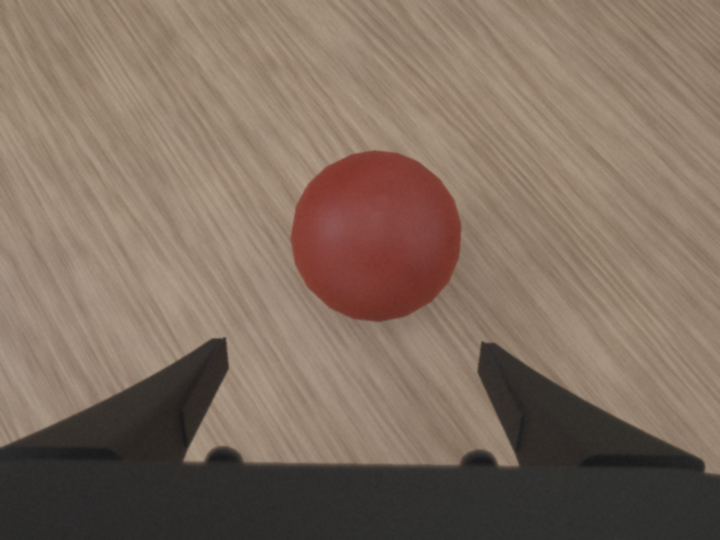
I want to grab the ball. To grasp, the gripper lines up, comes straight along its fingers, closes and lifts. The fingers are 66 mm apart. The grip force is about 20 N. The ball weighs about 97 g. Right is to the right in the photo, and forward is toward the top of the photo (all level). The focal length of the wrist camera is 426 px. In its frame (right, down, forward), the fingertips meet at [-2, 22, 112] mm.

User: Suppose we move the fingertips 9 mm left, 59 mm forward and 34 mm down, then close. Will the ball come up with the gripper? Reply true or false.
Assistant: false

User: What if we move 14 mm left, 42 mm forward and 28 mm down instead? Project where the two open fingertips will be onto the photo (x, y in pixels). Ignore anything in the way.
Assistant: [219, 237] and [407, 240]

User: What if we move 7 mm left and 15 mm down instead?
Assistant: [219, 356] and [441, 359]
